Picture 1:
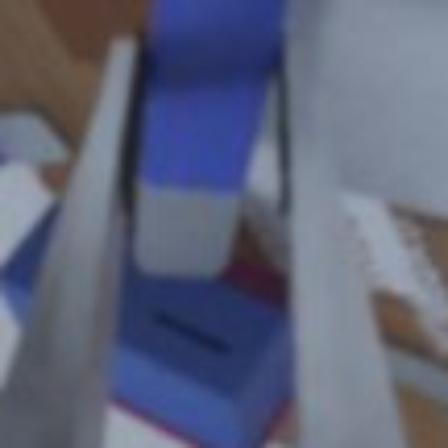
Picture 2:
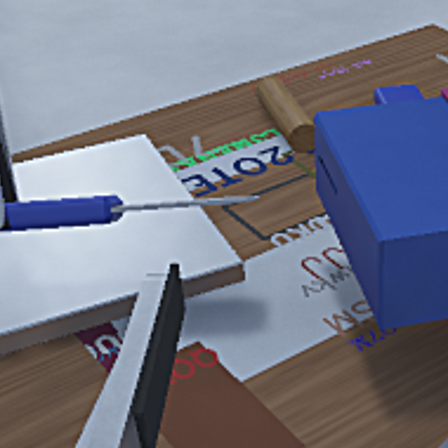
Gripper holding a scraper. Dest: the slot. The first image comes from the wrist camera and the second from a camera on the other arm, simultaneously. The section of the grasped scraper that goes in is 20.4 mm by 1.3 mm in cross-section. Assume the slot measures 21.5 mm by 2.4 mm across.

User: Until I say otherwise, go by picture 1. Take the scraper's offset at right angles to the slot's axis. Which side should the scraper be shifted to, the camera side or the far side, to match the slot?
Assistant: The camera side, 4.0 mm.

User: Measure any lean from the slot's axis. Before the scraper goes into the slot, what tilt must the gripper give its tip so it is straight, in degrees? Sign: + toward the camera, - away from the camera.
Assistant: +6°

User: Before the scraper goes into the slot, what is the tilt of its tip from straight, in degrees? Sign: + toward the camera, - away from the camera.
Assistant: -6°

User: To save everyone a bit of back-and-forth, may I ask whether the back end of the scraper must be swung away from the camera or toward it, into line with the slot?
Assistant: Away

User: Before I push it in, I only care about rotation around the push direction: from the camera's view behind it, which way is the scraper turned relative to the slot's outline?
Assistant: Counterclockwise

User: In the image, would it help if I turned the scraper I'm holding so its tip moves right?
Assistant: Yes

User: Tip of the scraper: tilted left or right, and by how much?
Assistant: Left by 10°
